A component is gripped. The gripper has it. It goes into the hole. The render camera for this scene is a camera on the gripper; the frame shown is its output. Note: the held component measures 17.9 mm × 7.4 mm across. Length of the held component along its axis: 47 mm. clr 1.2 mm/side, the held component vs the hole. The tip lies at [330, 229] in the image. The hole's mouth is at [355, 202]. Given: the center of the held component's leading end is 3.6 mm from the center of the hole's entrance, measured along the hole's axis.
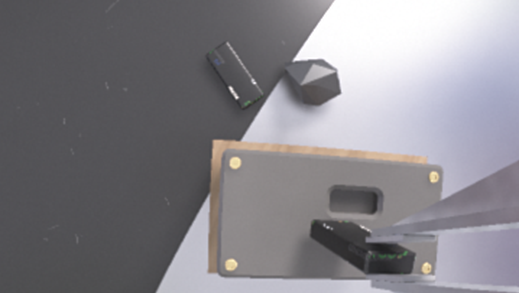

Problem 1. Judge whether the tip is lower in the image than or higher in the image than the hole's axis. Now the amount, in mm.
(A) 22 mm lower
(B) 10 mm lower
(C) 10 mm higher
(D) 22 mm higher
B
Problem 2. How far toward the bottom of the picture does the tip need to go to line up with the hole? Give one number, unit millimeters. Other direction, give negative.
-10
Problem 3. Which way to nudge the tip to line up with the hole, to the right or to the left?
right
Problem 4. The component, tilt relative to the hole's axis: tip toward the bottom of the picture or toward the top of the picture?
up
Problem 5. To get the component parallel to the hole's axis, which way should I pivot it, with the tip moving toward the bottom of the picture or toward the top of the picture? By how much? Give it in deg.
7° down
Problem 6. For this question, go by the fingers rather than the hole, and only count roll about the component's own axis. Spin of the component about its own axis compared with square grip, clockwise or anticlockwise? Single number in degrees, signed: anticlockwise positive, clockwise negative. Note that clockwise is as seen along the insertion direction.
0
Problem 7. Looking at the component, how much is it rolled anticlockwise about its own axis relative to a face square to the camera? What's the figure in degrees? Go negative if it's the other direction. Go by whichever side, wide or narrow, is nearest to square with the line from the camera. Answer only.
25
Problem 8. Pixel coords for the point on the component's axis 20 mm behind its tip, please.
[353, 242]
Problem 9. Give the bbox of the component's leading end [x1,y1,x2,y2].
[310, 221, 350, 236]
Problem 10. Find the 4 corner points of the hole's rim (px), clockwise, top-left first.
[331, 188], [379, 191], [378, 215], [329, 213]
